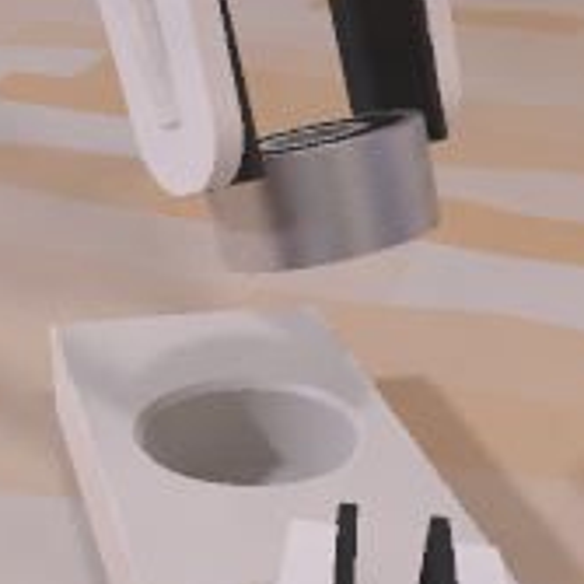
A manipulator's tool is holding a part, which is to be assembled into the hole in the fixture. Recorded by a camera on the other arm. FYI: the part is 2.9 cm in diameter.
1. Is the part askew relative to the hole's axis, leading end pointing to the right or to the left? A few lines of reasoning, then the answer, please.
Leading end at x=331, y=241
10 mm back along its center line: x=314, y=162
If it were straight, that would be at x=334, y=164
The difference has a component of 19.0 px to the left
At about 7.99 px/mm, that's 19.0 / 7.99 = 2.4 mm
Its tail end leans asin(2.4 / 10) = 14° that way, so its leading end points to the right
Final answer: Right
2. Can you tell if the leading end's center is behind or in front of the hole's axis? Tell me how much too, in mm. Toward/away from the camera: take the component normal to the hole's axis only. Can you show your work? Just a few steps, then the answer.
Leading end at x=331, y=241, hole at x=251, y=428
Gap along the axis ≈ 27.5 mm
Pushed straight in, it lands at x=325, y=431
Its miss has a component of 1.8 px toward the viewer
Scale that way ≈ 3.34 px/mm
Offset = 1.8 / 3.34 = 0.5 mm
Final answer: 0.5 mm in front
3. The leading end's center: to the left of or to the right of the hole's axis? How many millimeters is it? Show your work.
Leading end at x=331, y=241, hole at x=251, y=428
Gap along the axis ≈ 27.5 mm
Pushed straight in, it lands at x=325, y=431
Its miss has a component of 74.3 px to the right
Scale that way ≈ 7.23 px/mm
Offset = 74.3 / 7.23 = 10.3 mm
Final answer: 10.3 mm right
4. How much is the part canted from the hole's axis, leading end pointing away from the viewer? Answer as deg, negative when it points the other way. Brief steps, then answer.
If it were straight, the part would be seen about 70° from end-on
It's seen about 80° from end-on
Its tail end leans 80 - 70 = 10° away from the viewer, so its leading end points toward the viewer
Final answer: -10
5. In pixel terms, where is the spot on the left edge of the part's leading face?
x=221, y=264
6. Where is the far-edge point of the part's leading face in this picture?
x=333, y=221
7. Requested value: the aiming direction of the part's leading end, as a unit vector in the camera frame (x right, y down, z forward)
[0.20, 0.90, 0.38]
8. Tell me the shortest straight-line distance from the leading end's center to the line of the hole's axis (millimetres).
10.3
